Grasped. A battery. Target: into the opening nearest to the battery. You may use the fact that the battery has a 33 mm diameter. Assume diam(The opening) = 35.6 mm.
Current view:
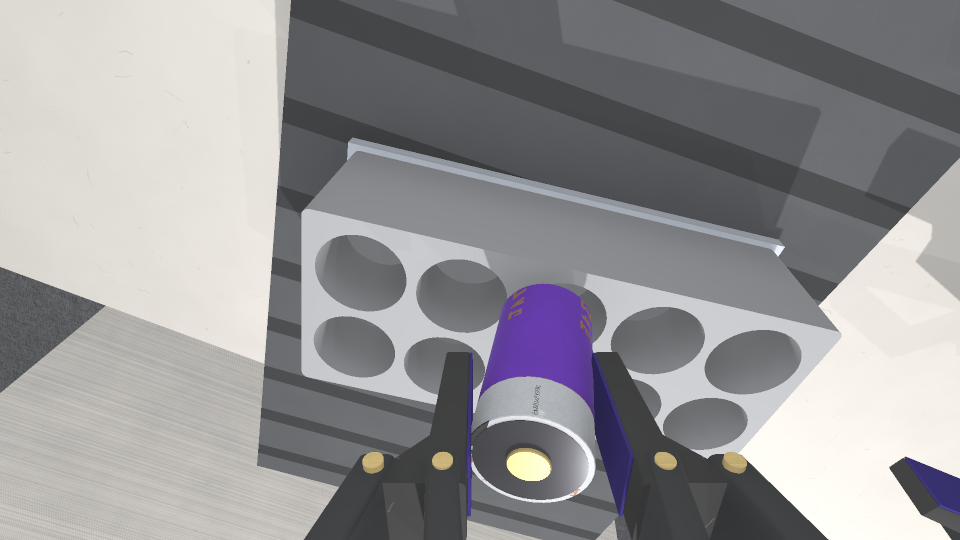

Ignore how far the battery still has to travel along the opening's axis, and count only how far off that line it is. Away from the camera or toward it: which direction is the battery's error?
Toward the camera.
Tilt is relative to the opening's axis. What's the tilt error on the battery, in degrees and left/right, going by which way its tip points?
5° right
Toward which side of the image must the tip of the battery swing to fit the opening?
Left
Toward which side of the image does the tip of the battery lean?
Right
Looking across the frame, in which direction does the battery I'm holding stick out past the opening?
To the left.
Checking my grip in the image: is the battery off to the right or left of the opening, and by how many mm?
Left, 5.5 mm
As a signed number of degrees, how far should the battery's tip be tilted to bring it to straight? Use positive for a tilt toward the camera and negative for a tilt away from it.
+4°
